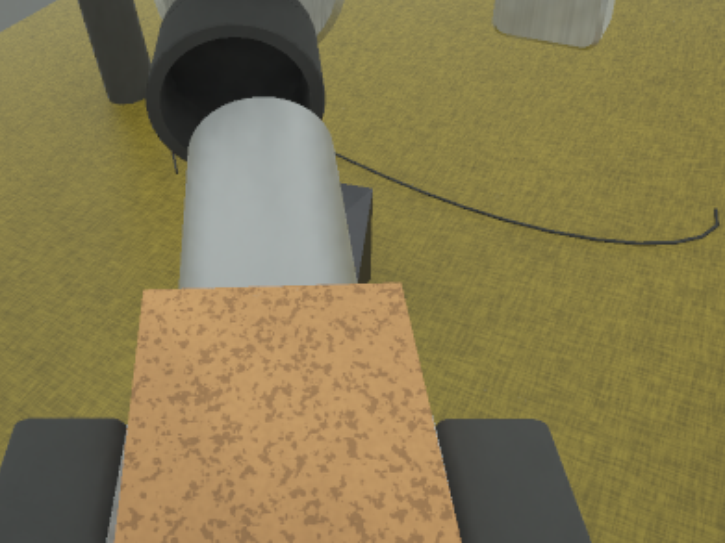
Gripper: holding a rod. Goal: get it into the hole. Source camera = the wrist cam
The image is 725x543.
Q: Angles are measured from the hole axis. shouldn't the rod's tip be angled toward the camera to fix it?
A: no

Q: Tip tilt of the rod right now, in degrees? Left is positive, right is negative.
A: +1.6°

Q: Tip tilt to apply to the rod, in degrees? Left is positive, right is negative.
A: -1.6°

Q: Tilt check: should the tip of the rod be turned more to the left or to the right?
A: right

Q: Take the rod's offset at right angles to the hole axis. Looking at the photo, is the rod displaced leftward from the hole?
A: No

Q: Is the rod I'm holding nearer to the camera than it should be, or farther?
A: It's farther than it should be.

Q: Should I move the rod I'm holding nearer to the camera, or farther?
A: I should move it nearer.
